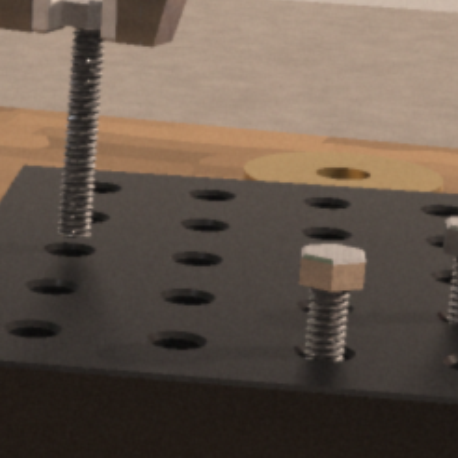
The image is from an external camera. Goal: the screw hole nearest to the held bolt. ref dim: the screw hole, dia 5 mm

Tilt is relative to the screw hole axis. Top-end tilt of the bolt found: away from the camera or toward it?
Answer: The top end is tilted 3° away from the camera.
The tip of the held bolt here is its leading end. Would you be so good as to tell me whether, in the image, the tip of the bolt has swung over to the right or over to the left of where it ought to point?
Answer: It has swung 2° over to the left.
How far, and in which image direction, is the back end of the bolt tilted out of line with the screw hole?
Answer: 2° to the right
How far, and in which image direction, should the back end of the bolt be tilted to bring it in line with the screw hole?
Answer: 2° to the left
